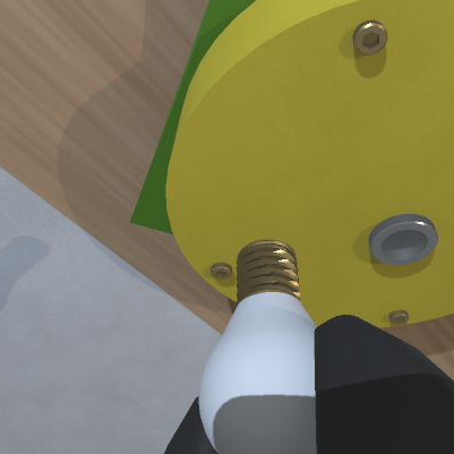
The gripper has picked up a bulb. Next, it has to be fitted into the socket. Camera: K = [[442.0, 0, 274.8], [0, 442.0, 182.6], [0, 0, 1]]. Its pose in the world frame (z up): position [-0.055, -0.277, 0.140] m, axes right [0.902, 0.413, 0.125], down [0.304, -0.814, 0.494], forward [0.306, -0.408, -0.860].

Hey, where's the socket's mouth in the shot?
(404, 245)
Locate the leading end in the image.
(266, 256)
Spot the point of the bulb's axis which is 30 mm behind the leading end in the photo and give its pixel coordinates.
(275, 419)
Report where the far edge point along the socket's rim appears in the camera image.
(405, 259)
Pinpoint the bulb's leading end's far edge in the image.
(273, 273)
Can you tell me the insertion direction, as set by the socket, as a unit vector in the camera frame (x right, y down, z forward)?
[-0.03, -0.67, 0.74]
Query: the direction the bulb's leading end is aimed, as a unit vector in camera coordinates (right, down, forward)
[-0.06, -0.68, 0.73]
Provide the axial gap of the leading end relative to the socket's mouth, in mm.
27.1 mm
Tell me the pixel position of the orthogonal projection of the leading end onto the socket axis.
(431, 330)
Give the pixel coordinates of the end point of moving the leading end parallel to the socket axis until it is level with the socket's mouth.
(265, 168)
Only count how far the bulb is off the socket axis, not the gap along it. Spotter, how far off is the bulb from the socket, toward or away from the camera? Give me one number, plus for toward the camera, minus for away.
+38.2 mm
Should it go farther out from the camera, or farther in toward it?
Farther out from the camera, 38.2 mm.
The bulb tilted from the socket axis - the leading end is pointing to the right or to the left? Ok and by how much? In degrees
left, 1.4 degrees
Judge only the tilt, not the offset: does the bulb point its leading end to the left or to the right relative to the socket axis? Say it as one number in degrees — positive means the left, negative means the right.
+1.4
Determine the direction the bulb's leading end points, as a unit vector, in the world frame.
[-0.04, 0.23, -0.97]
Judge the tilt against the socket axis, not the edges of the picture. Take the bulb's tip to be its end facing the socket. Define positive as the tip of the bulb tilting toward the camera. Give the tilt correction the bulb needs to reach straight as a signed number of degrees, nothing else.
-1.6
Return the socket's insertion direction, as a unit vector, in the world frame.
[0.00, 0.23, -0.97]
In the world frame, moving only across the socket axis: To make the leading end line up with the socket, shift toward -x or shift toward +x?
+x
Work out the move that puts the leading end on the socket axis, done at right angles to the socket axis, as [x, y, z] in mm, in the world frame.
[49.0, -9.5, -2.2]
